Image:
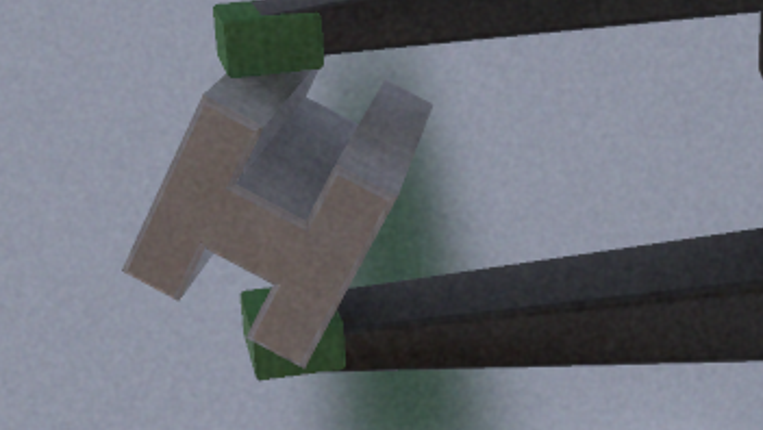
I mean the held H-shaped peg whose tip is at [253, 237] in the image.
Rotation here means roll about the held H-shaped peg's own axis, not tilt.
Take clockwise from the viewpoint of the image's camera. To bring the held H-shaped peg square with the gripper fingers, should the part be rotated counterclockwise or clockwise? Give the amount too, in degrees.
29.9 degrees counterclockwise
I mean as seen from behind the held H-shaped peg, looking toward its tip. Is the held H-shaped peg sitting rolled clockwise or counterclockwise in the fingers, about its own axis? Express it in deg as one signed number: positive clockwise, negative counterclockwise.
-29.9
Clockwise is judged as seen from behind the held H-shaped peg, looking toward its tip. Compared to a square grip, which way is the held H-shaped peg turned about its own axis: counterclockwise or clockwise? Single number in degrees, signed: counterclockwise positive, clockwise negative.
29.9
